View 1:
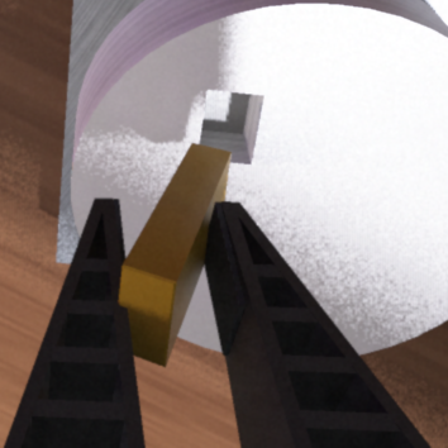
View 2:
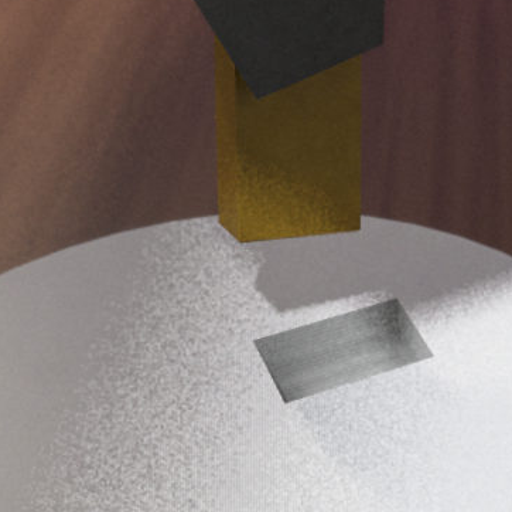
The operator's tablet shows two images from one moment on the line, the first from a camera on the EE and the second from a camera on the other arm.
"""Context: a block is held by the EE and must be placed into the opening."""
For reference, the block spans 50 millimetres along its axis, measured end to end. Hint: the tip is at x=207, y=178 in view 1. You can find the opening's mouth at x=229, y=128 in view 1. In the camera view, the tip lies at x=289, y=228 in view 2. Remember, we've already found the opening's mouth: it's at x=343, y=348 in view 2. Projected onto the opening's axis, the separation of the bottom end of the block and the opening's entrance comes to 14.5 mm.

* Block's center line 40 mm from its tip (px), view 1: x=159, y=282
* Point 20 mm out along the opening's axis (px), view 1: x=244, y=186
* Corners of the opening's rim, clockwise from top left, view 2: x=252, y=340, x=397, y=297, x=434, y=356, x=284, y=403
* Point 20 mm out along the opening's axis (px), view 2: x=329, y=211
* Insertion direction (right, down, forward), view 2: [-0.04, 0.79, 0.61]
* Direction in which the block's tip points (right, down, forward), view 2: [-0.05, 0.96, 0.28]
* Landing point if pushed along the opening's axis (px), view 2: x=301, y=326
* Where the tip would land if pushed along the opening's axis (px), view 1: x=199, y=137
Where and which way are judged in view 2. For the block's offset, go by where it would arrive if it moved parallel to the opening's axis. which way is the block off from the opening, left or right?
left
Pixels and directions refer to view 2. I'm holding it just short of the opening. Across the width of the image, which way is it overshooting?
To the left.
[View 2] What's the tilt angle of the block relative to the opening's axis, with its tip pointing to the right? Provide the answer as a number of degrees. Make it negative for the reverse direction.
-6
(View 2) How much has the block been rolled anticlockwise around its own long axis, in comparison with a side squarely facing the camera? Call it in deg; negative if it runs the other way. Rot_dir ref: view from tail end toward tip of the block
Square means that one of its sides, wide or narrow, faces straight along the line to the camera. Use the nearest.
+18
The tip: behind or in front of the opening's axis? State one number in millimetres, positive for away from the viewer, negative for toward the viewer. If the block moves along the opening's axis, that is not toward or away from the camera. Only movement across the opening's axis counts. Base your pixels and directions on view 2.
+5.0
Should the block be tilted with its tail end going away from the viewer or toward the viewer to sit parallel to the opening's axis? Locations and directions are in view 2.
Toward
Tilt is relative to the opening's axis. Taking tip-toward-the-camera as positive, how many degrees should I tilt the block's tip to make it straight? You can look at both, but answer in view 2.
-21 degrees
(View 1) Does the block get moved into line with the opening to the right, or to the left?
right
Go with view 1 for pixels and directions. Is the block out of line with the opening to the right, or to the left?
left
